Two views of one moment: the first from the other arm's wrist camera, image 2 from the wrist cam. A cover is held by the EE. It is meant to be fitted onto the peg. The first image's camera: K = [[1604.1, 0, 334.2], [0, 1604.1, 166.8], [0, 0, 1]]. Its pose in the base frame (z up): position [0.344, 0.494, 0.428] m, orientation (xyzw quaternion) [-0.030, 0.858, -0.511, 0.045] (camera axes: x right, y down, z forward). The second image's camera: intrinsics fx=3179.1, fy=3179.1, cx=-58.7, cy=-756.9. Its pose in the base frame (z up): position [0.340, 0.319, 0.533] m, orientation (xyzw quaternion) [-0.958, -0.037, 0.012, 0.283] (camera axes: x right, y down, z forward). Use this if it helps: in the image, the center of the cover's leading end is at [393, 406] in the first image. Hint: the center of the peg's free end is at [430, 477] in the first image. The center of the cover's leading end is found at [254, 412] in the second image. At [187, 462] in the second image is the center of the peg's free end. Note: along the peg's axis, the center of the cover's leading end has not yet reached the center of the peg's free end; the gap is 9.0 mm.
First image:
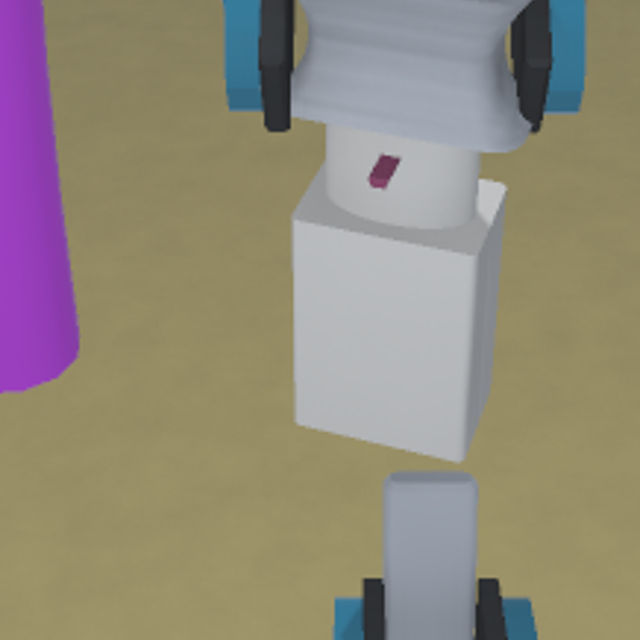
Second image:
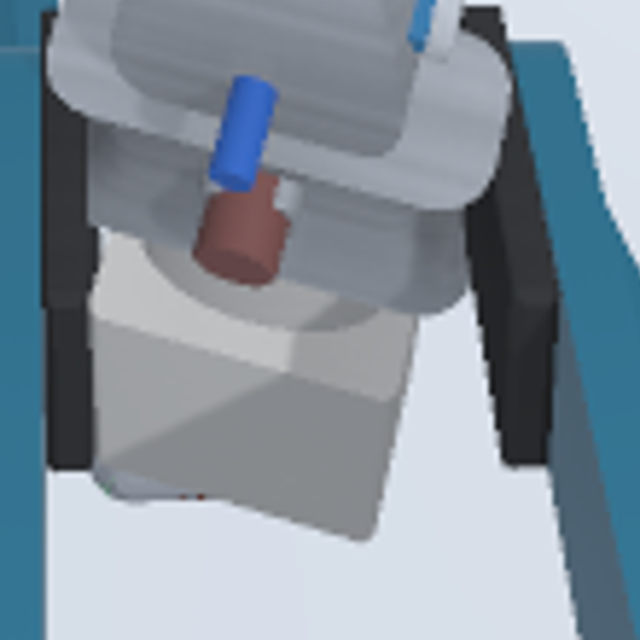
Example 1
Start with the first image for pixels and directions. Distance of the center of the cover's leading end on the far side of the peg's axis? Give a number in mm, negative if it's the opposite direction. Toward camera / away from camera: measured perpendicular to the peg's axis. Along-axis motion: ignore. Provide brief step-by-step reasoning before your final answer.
Leading end at [393, 406], peg at [430, 477]
Gap along the axis ≈ 9.0 mm
Pushed straight on, it lands at [393, 490]
Its miss has a component of 14.2 px closer to the camera
Scale that way ≈ 4.3 px/mm
Offset = 14.2 / 4.3 = 3.3 mm
Answer: -3.3
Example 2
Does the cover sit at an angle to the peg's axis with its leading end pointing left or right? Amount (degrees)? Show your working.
Leading end at [393, 406]
30 mm back along its center line: [402, 154]
If it were straight, that would be at [396, 109]
The difference has a component of 7.3 px right
At about 10.96 px/mm, that's 7.3 / 10.96 = 0.7 mm
Its rear end leans asin(0.7 / 30) = 1° that way, so its leading end points left
Answer: 1° left
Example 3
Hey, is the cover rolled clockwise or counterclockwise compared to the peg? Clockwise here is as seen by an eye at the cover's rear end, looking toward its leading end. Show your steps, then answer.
Across its leading end, its midline runs from [311, 387] to [478, 425]
Matched to the peg, that would run from [306, 406] to [480, 406]
So it's rolled about 18° clockwise
Answer: clockwise
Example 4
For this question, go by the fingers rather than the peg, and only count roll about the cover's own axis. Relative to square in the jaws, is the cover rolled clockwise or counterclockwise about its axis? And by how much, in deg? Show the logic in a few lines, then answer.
Across its leading end, its midline runs from [311, 387] to [478, 425]
Square in the fingers, that would run from [307, 404] to [480, 408]
So it's rolled about 17° clockwise
Answer: 17° clockwise
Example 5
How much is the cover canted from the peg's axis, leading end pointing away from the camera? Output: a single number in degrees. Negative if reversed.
20
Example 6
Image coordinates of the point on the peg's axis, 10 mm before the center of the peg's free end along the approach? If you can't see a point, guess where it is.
[432, 385]
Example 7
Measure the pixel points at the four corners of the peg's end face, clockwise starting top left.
[390, 471], [470, 471], [472, 482], [391, 482]
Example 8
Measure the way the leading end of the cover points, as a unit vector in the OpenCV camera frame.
[0.00, 0.83, 0.56]
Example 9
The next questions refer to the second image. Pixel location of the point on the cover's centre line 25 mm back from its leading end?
[264, 258]
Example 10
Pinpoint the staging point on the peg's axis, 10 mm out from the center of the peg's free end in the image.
[192, 470]
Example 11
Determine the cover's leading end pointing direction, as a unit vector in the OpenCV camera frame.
[0.05, 0.63, 0.78]
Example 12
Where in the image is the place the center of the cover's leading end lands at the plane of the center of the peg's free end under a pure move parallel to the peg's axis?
[247, 408]
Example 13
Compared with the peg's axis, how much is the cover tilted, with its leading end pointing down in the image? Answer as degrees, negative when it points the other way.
20
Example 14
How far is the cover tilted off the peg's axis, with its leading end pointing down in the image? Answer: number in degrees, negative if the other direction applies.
20
